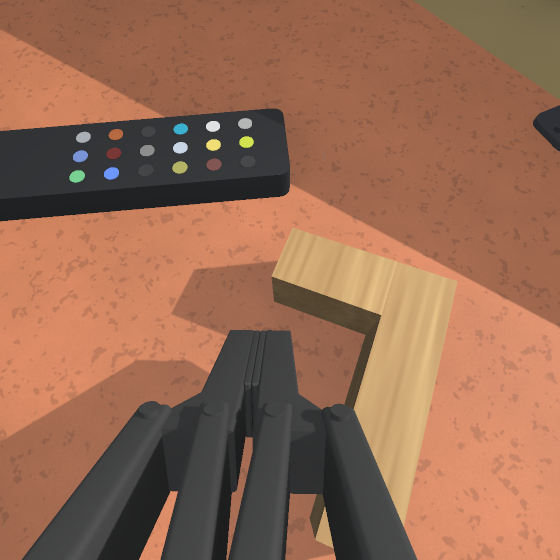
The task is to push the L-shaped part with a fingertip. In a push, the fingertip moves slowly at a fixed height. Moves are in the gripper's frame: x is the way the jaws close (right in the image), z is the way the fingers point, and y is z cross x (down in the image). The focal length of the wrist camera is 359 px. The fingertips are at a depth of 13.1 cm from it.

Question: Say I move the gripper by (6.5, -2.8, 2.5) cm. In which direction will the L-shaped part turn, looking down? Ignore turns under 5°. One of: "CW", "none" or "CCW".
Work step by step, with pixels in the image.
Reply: The push goes from (260, 353) to (427, 261).
In the image, it goes mostly right.
The center of mass is at (366, 359). Projected to the push's height, it's at (369, 355).
The push's line passes above the center of mass.
Pushing right, above the center of mass, turns it clockwise.
Answer: CW
